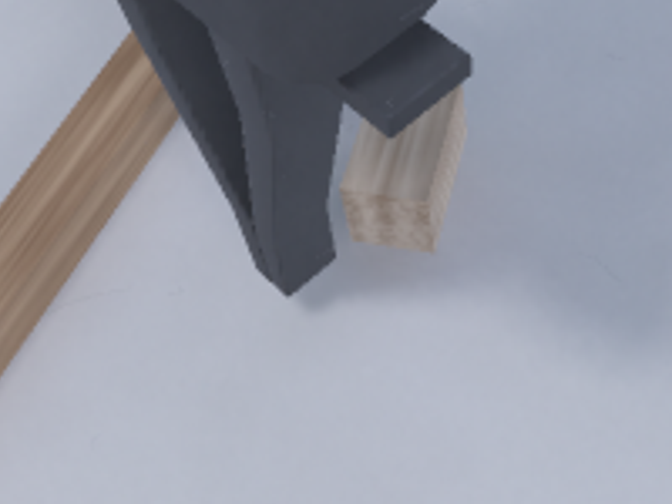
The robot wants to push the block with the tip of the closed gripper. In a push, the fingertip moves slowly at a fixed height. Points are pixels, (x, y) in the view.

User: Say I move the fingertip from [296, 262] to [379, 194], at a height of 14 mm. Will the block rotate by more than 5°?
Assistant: No.
